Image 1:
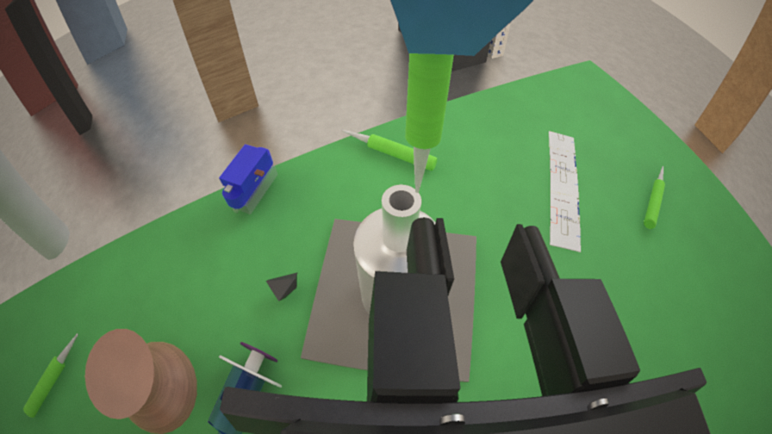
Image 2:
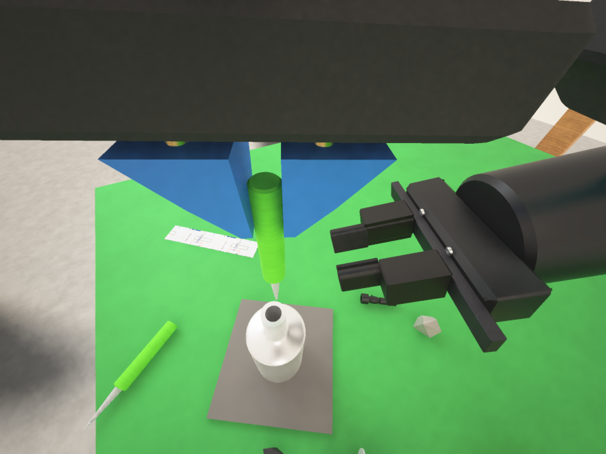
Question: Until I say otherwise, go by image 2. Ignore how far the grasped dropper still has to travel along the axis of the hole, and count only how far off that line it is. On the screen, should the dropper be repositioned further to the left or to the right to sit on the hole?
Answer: It should be repositioned further to the left.

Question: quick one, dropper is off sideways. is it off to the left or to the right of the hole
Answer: to the right

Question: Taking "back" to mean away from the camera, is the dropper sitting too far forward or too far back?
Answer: too far back
